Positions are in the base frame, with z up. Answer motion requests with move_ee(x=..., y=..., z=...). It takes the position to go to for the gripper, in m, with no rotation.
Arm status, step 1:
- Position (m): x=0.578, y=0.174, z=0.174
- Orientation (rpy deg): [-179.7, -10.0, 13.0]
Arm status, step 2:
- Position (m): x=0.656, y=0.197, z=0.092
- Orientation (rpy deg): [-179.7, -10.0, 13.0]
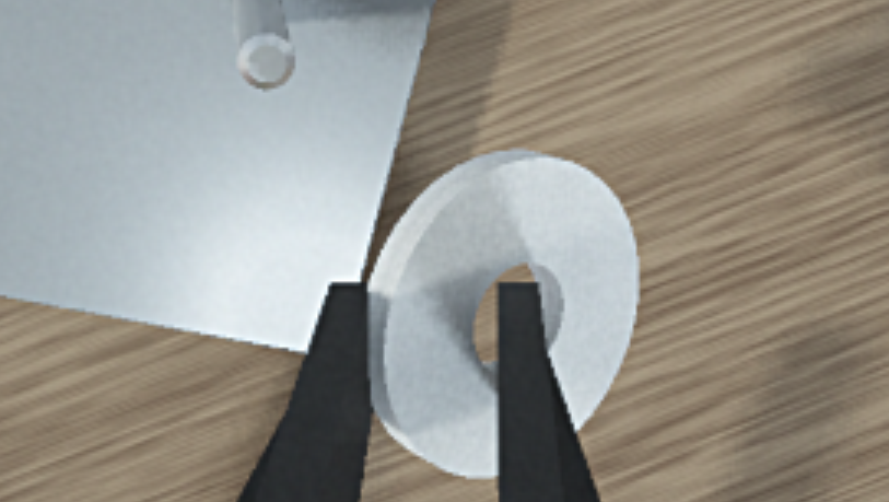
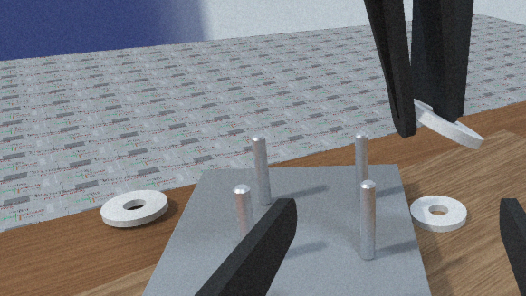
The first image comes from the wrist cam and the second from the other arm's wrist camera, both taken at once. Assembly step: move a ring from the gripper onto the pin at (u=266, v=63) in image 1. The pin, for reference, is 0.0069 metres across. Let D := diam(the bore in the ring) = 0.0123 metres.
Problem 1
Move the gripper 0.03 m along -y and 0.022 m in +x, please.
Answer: move_ee(x=0.678, y=0.167, z=0.092)
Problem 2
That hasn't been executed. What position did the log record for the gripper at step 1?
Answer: x=0.578, y=0.174, z=0.174
